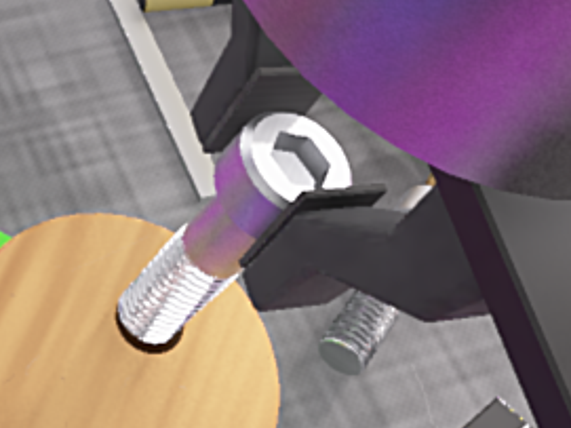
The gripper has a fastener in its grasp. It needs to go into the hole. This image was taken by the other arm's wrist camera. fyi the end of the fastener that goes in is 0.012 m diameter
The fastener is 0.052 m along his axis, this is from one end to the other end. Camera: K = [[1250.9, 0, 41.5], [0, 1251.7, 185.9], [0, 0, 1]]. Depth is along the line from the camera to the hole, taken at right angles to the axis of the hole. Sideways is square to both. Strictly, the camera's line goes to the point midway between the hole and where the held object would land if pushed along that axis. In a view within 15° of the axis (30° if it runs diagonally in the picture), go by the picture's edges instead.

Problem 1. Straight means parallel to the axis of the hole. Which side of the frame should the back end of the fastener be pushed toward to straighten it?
Left
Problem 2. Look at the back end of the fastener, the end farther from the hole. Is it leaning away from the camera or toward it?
Away
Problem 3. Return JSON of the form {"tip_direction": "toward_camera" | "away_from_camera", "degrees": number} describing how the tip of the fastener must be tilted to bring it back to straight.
{"tip_direction": "away_from_camera", "degrees": 6}
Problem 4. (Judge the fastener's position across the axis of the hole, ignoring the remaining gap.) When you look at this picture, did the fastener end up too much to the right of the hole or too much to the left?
left
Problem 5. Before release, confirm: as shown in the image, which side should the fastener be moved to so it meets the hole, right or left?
Right
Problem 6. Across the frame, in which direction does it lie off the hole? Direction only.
left
